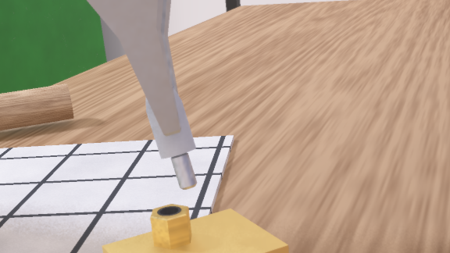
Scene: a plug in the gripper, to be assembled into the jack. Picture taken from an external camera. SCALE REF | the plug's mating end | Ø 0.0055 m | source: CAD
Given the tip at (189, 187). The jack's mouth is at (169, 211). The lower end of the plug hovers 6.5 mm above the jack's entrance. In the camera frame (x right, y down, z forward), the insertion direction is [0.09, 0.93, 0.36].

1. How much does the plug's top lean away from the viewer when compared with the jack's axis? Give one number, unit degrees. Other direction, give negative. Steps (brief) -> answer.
Tip at (189, 187)
10 mm back along its center line: (179, 156)
If it were straight, that would be at (185, 156)
The difference has a component of 2.1 px away from the viewer
At about 1.03 px/mm, that's 2.1 / 1.03 = 2.0 mm
Its top leans asin(2.0 / 10) = 12° that way, so its tip points toward the viewer
So: 12
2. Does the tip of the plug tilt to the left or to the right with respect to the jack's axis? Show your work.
Tip at (189, 187)
10 mm back along its center line: (179, 156)
If it were straight, that would be at (185, 156)
The difference has a component of 5.9 px to the left
At about 3.35 px/mm, that's 5.9 / 3.35 = 1.8 mm
Its top leans asin(1.8 / 10) = 10° that way, so its tip points to the right
So: Right
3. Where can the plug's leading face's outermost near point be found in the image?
(189, 188)
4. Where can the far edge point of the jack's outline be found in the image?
(169, 207)
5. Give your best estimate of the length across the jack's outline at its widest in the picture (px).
19 px
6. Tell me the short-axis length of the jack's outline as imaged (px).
7 px
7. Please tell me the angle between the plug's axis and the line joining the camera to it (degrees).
82°
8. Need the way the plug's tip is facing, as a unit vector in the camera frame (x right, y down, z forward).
[0.28, 0.94, 0.17]
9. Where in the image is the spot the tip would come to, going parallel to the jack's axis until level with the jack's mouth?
(191, 207)
